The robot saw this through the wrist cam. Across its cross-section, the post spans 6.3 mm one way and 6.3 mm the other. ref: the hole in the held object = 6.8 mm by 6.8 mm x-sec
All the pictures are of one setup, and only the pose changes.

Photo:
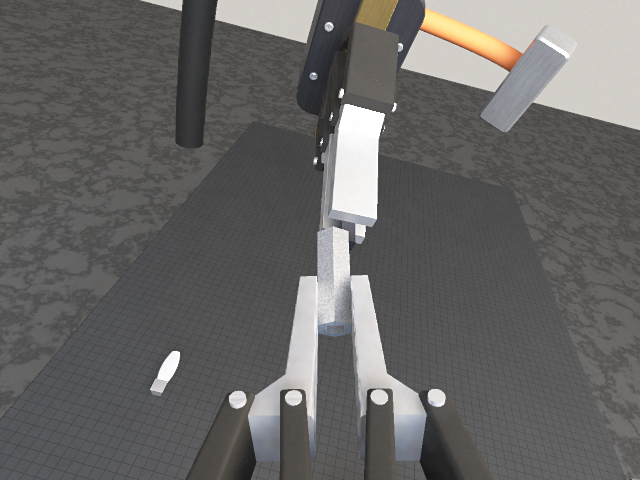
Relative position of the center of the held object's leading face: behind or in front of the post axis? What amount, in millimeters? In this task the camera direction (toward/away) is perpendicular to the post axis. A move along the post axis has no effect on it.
In front, 7.1 mm
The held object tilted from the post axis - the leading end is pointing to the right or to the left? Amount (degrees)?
Left, 2 deg
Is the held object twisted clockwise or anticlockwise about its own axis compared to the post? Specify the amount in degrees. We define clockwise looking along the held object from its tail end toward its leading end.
Anticlockwise, 17 deg
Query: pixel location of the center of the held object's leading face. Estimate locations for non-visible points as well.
(332, 236)
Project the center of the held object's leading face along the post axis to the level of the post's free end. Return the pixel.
(333, 234)

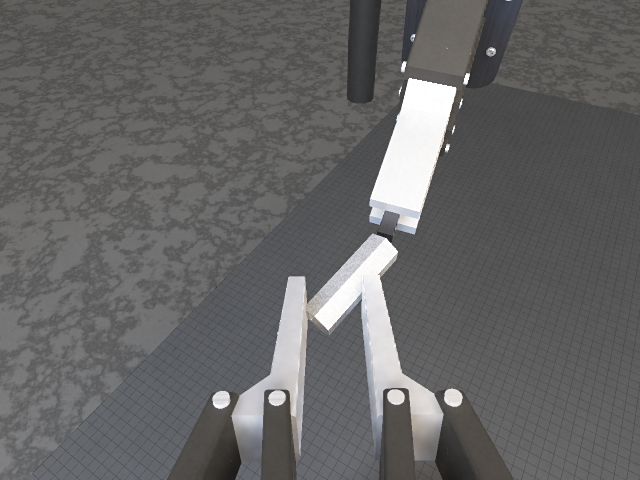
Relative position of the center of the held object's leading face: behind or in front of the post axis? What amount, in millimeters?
In front, 0.2 mm
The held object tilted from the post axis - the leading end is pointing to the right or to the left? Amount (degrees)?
Right, 21 deg
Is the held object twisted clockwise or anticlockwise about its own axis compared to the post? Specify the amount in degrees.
Clockwise, 2 deg
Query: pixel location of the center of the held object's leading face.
(384, 246)
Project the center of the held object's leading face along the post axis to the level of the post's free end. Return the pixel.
(387, 238)

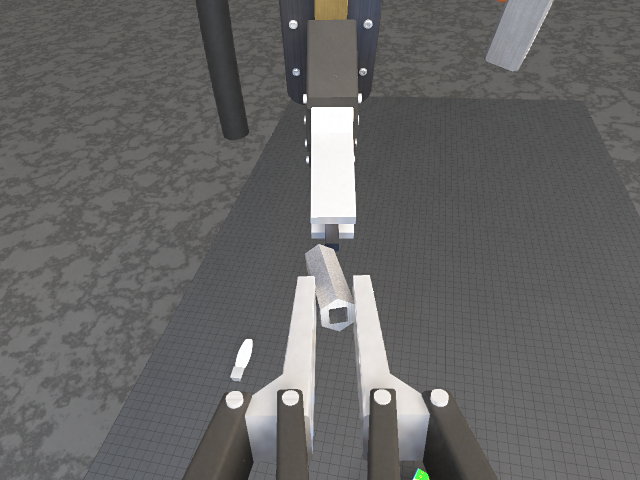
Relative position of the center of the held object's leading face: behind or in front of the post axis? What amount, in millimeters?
In front, 3.6 mm
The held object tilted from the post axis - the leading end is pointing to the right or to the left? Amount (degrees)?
Left, 10 deg
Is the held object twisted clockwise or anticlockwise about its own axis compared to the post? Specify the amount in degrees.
Anticlockwise, 2 deg
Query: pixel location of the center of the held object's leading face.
(319, 258)
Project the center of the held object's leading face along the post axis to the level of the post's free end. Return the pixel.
(319, 243)

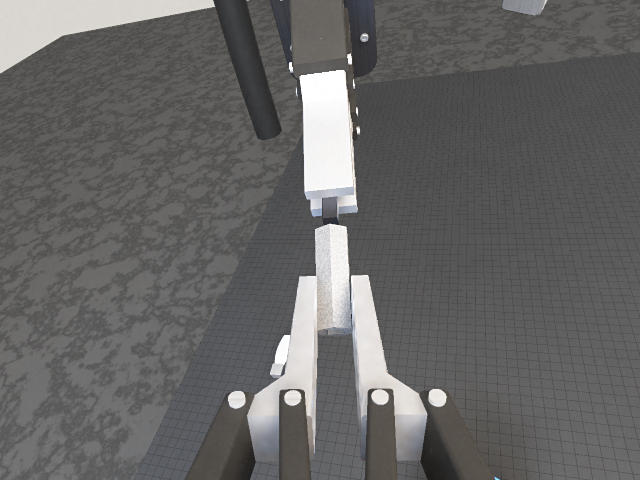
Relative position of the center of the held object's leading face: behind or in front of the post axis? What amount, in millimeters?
In front, 1.4 mm
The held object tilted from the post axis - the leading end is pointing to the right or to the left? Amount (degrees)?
Left, 1 deg
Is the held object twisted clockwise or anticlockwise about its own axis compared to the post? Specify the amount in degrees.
Clockwise, 2 deg
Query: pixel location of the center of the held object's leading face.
(331, 231)
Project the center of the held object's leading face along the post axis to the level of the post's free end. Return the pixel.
(331, 220)

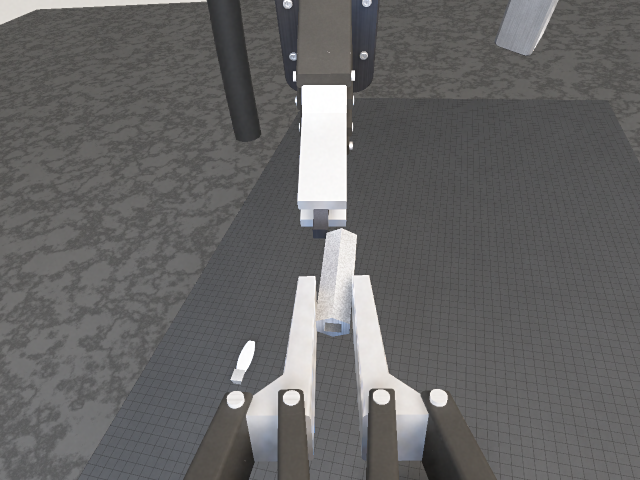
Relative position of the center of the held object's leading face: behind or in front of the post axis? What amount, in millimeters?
Behind, 1.8 mm
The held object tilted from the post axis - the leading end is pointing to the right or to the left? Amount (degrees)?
Right, 5 deg
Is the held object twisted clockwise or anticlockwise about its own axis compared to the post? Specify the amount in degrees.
0 deg
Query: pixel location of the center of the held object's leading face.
(341, 238)
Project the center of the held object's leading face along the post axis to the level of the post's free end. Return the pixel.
(341, 237)

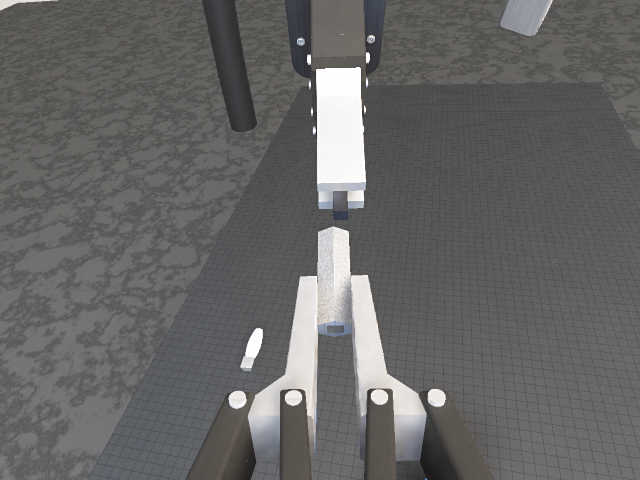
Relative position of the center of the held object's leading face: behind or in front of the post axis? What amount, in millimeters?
Behind, 1.9 mm
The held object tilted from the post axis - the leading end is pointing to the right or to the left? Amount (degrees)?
0 deg
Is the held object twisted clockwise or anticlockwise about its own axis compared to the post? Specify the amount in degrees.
0 deg
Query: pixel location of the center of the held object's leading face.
(333, 236)
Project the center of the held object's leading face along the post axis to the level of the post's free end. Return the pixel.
(333, 218)

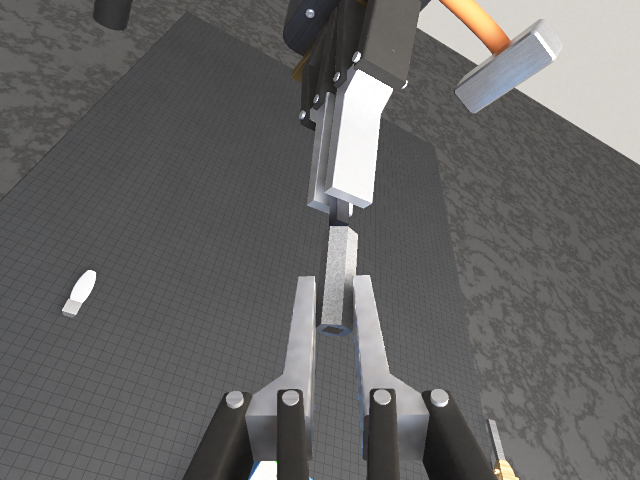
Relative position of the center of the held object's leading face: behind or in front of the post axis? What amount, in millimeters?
In front, 1.0 mm
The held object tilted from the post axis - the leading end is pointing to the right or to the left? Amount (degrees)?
Right, 3 deg
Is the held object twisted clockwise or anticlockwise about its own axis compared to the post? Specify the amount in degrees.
Anticlockwise, 9 deg
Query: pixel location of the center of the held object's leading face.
(340, 233)
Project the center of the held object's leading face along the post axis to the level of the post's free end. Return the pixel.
(340, 223)

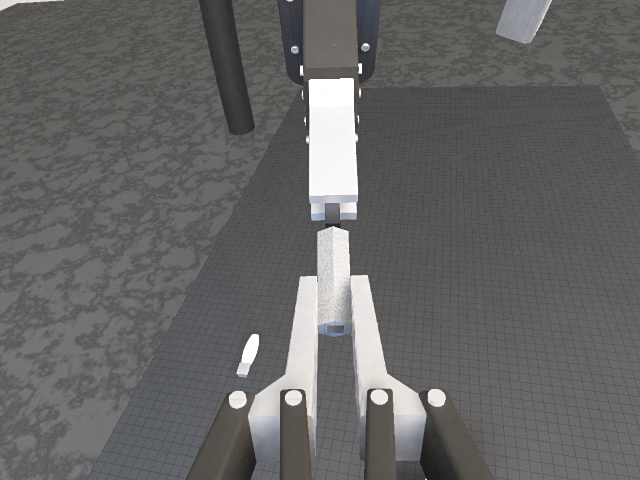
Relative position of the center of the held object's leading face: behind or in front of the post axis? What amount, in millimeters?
0.0 mm
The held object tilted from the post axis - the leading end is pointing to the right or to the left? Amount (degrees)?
0 deg
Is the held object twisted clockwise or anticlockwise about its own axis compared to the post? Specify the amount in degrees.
0 deg
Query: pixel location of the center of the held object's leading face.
(332, 236)
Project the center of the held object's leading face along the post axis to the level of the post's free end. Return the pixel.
(332, 227)
